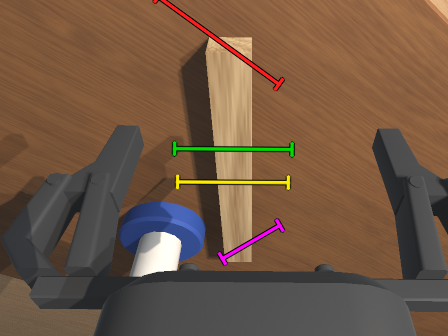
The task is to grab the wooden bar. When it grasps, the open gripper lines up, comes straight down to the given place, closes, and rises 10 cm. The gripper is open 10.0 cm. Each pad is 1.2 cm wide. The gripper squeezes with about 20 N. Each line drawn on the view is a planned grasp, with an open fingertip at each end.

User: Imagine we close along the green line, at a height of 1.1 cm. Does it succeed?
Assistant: Yes.
